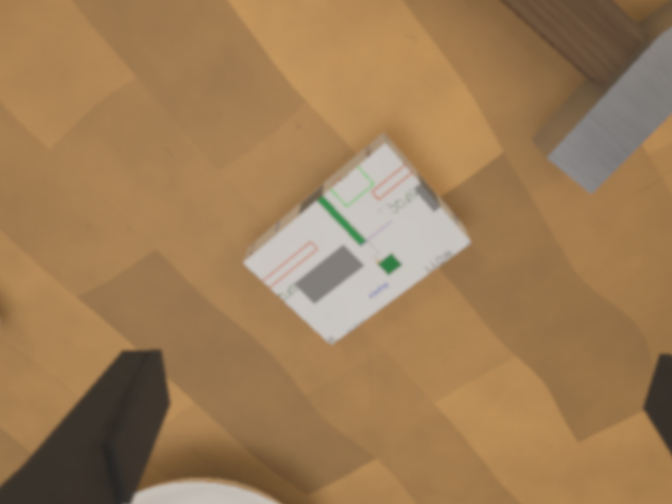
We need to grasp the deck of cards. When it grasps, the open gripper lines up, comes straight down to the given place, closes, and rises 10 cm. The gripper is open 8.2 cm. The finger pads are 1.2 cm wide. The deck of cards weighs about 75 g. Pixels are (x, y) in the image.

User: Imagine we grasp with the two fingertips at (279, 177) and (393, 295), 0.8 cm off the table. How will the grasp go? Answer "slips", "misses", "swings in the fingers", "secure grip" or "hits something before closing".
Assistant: secure grip
